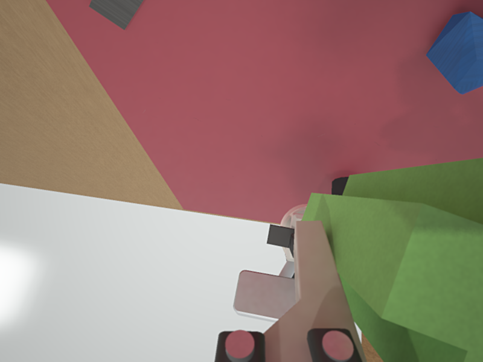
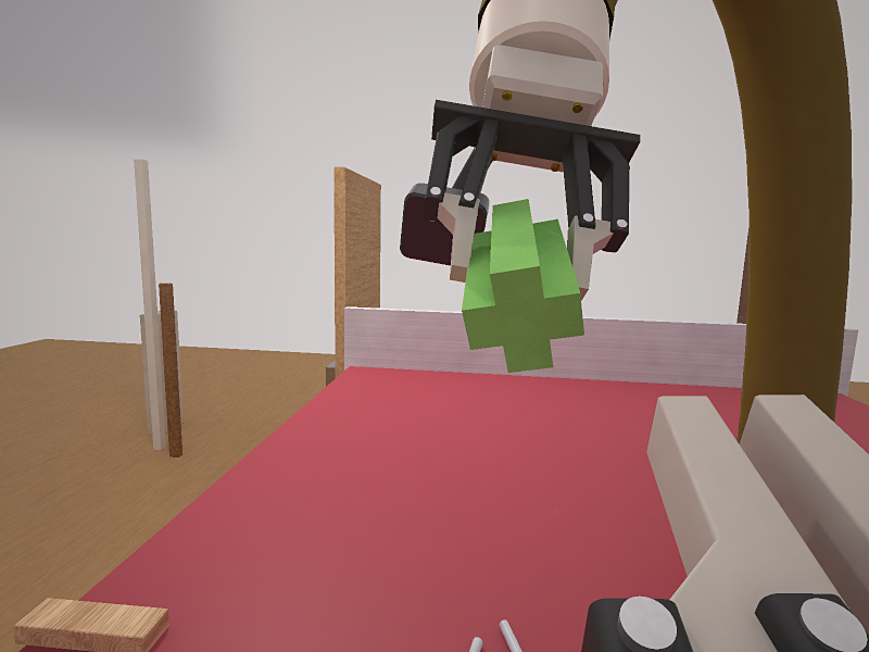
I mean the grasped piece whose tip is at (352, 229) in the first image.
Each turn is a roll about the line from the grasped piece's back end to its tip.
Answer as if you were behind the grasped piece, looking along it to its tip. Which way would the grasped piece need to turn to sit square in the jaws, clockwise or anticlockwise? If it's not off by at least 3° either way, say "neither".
Anticlockwise
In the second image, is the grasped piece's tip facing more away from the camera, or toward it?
Toward
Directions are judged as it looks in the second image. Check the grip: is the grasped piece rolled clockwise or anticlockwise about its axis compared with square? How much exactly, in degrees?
21° anticlockwise
